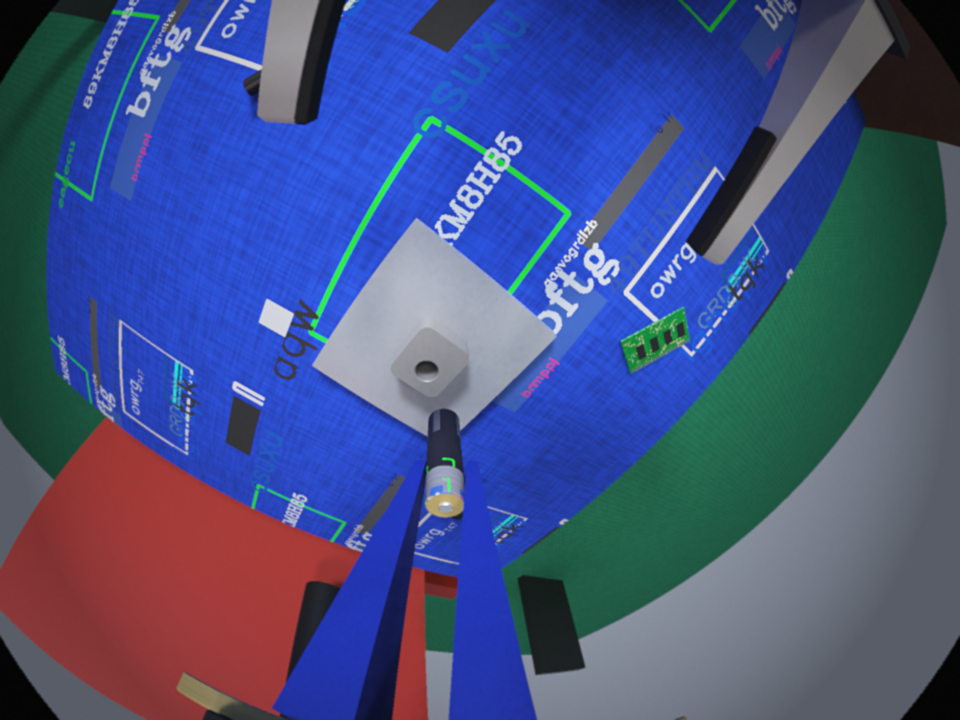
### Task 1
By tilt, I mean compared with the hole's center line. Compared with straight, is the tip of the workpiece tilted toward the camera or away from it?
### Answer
The tip is tilted 3° away from the camera.

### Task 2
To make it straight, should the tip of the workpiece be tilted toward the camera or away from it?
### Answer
The tip should be tilted 3° toward the camera.

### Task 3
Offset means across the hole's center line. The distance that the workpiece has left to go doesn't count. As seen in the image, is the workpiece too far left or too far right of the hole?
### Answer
Too far right

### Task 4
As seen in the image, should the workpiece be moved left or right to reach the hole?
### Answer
Left

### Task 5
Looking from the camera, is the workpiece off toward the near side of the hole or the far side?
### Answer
Near side
